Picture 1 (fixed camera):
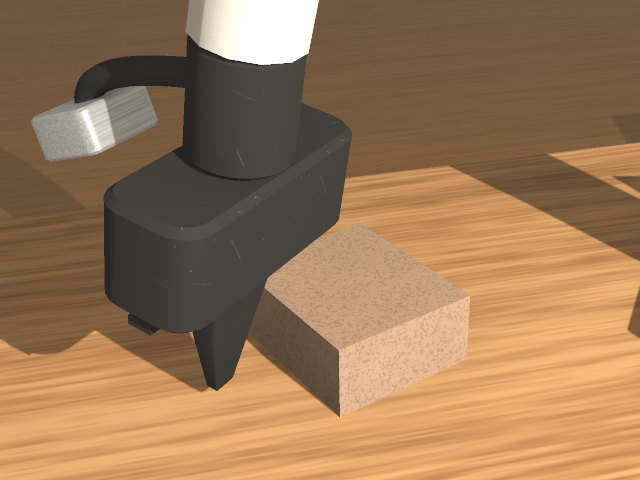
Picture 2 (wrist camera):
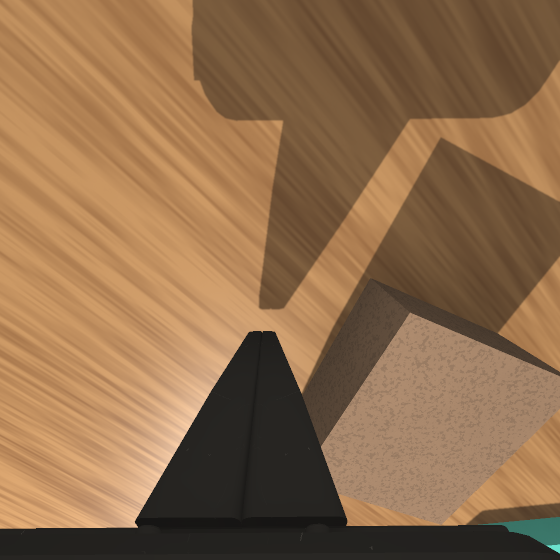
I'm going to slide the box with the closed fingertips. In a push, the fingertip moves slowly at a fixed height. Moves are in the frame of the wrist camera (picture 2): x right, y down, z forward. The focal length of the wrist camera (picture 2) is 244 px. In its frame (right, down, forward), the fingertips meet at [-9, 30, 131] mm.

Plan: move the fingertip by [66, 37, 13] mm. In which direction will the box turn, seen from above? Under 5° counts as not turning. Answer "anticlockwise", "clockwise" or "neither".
anticlockwise
